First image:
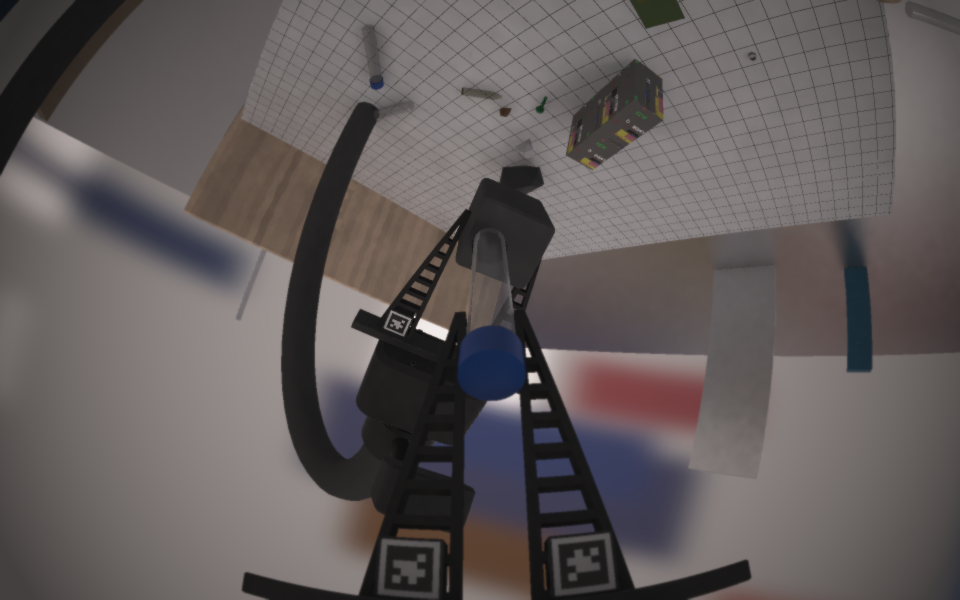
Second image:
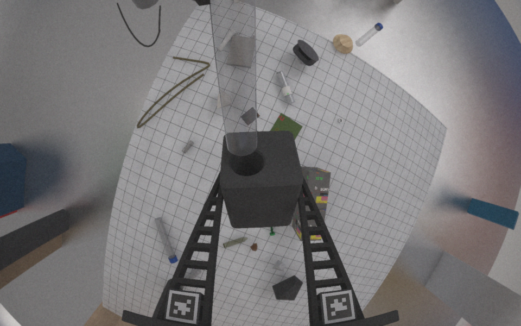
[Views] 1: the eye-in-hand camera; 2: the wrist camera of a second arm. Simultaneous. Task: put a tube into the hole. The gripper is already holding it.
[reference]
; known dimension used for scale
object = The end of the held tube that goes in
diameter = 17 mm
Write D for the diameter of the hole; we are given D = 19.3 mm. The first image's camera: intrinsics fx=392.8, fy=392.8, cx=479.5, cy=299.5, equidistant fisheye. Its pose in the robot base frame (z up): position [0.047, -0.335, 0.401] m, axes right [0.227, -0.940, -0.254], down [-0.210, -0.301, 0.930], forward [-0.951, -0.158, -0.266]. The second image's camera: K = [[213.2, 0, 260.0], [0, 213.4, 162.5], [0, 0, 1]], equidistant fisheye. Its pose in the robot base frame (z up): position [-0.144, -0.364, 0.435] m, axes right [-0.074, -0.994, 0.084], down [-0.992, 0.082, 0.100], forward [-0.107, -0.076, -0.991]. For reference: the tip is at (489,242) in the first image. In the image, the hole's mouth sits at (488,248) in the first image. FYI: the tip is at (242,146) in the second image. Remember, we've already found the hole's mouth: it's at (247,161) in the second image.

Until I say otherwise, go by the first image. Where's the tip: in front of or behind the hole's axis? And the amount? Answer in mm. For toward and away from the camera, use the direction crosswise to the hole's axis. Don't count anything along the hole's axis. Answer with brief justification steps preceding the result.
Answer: The first image: tip at (489,242), hole at (488,248)
The second image: tip at (242,146), hole at (247,161)
Let g be the gap along the axis, d the offset away from the first image's camera, and s the offset to the right in the first image
s ≈ 0.4 mm
In the first image it looks -3.6 mm out along the axis: 0.37 g + 0.93 d = -3.6
In the second image it looks 8.7 mm out along the axis: 0.66 g - 0.69 d + 0.3 s = 8.7
Solving: g = 6.3 mm, d = -6.4 mm
So: in front, 6.4 mm

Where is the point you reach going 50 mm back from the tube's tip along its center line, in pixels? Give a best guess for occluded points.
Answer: (490,283)

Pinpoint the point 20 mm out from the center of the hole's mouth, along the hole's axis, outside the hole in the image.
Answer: (489,262)

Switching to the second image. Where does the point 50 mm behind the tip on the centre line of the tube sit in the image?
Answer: (235,62)

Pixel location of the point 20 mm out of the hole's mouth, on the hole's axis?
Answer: (245,135)

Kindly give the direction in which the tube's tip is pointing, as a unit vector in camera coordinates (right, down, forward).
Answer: [0.00, 0.65, 0.76]

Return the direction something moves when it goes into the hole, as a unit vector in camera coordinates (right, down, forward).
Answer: [0.00, 0.65, 0.76]

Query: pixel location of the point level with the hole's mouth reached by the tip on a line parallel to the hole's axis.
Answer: (242,153)

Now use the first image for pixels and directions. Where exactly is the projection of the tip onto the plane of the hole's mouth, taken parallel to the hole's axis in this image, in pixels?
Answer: (489,238)
